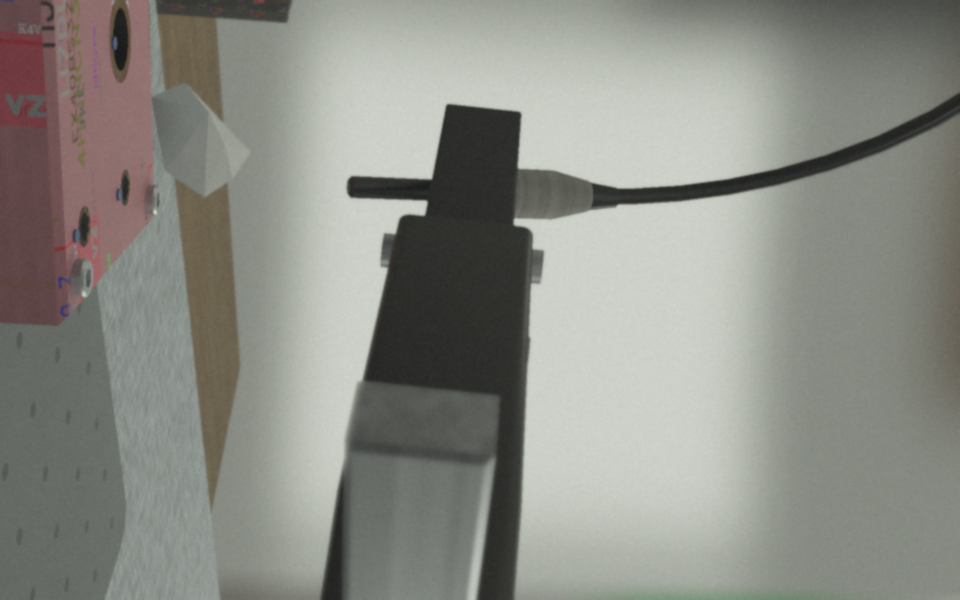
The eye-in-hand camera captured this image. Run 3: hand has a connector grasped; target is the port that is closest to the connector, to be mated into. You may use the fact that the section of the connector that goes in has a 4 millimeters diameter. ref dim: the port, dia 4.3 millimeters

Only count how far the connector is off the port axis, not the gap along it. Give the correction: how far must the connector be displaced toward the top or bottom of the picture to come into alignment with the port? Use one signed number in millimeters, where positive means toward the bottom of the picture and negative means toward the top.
+2 mm
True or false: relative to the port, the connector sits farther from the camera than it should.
True
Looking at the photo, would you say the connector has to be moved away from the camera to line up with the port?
No
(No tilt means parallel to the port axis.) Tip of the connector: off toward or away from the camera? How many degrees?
Toward, 15.0°
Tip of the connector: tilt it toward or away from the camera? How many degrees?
Away, 15.0°
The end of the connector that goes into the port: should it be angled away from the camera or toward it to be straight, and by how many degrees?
Away from the camera, 15.0°
